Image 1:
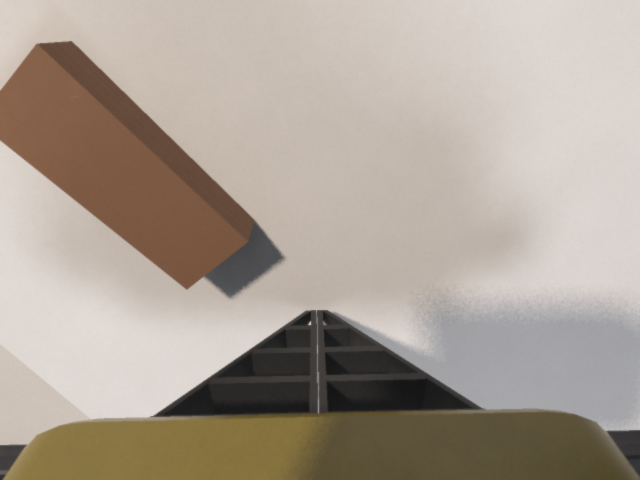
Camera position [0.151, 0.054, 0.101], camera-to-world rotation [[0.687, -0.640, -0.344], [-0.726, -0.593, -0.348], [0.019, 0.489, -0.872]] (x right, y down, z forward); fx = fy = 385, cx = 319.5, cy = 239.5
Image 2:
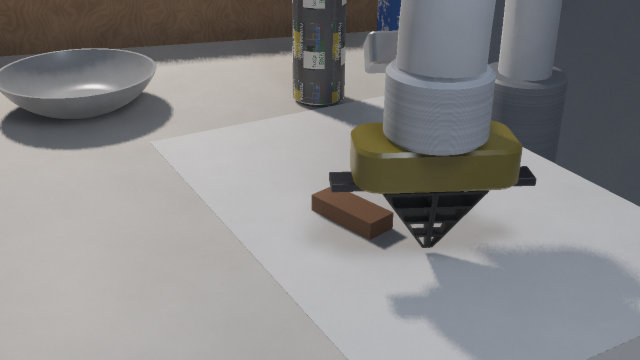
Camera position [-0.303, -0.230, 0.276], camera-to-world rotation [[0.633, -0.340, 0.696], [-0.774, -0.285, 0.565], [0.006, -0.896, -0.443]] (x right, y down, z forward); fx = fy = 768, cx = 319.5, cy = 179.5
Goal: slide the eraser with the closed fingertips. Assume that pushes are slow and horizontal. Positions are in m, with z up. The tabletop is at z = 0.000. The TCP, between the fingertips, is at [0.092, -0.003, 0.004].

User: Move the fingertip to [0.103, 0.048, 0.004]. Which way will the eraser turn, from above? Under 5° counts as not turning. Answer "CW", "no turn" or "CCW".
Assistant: CCW

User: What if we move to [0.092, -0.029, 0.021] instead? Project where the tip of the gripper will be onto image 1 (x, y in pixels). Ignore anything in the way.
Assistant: [378, 394]

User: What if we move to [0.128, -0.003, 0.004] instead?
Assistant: [400, 244]

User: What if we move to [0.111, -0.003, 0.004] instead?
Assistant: [358, 280]
